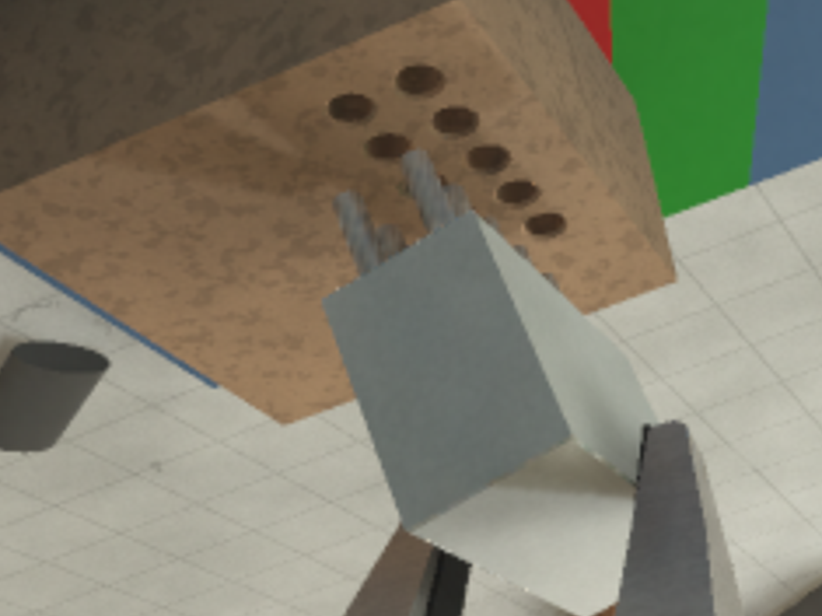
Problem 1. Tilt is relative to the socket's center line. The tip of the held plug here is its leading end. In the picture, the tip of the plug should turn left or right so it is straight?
right
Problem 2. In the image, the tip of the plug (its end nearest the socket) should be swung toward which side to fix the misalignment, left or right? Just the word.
right
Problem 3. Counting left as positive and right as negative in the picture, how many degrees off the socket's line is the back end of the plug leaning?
-12°
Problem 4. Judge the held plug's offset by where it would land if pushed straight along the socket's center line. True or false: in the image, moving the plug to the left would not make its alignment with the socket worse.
False
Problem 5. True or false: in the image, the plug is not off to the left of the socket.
False
